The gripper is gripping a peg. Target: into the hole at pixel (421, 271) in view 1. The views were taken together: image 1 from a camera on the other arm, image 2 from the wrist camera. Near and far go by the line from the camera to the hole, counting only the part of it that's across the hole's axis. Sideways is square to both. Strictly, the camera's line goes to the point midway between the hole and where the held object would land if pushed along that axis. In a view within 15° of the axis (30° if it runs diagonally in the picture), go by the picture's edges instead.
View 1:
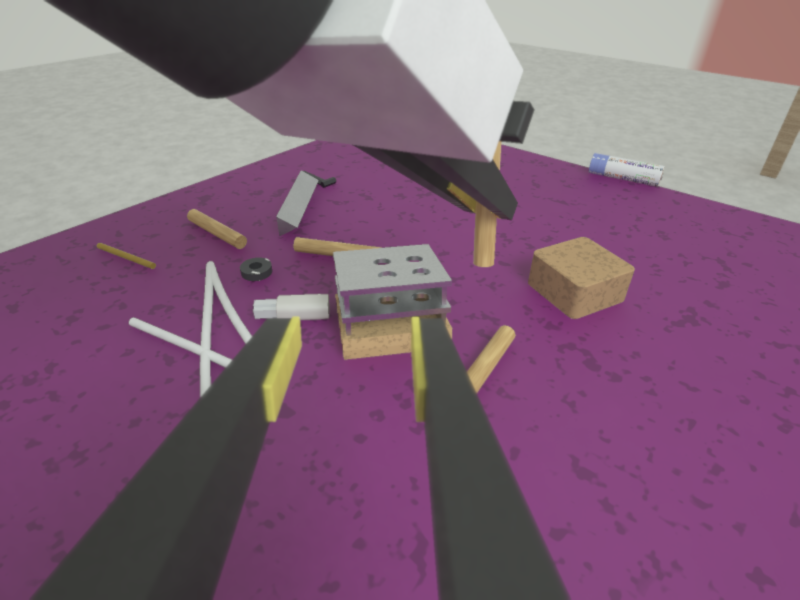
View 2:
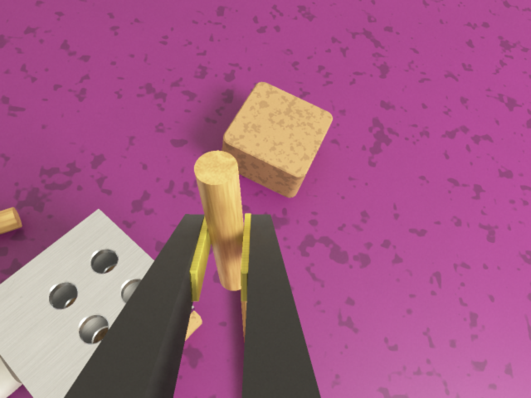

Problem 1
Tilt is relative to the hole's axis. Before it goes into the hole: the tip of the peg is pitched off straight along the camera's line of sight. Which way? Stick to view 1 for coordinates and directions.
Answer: Toward the lens

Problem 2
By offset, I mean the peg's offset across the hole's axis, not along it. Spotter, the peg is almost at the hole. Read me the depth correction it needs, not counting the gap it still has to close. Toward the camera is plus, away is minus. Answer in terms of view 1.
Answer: -23 mm

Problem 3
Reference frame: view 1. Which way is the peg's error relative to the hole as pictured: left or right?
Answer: Right

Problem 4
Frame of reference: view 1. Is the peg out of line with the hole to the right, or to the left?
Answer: right

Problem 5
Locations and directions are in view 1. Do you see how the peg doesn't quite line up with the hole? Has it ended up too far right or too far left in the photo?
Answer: It's ended up too far right.
